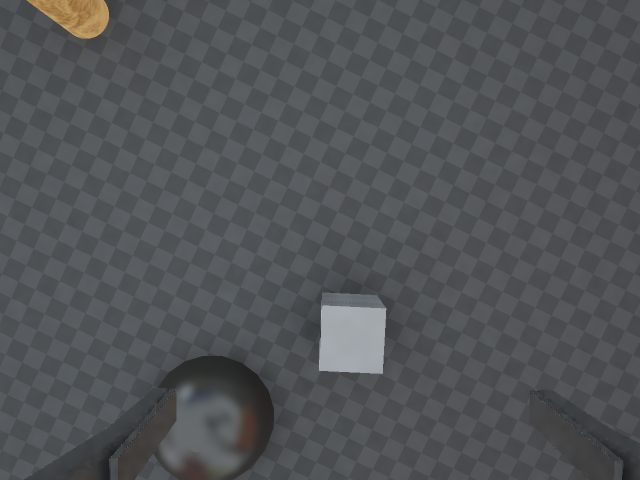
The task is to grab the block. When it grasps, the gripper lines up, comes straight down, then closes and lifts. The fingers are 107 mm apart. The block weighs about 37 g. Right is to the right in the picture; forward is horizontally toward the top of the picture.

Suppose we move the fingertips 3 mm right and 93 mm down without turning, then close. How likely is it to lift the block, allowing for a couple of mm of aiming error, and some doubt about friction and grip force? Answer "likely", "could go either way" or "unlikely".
could go either way
